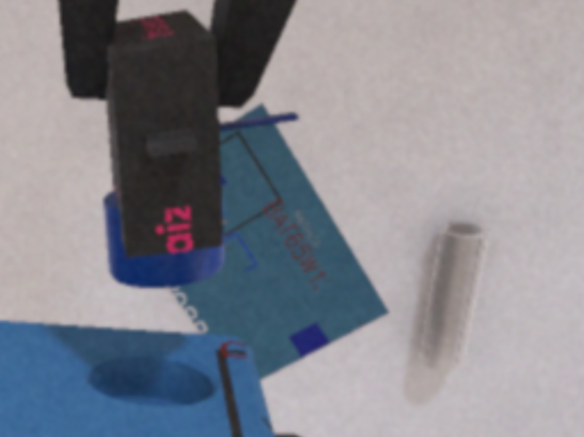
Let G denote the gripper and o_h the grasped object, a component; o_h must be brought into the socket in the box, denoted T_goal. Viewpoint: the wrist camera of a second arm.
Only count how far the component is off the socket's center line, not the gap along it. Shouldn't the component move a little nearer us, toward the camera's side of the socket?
Yes
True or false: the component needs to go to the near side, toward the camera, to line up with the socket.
True
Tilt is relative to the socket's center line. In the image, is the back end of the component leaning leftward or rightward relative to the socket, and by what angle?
Leftward, 9.9°
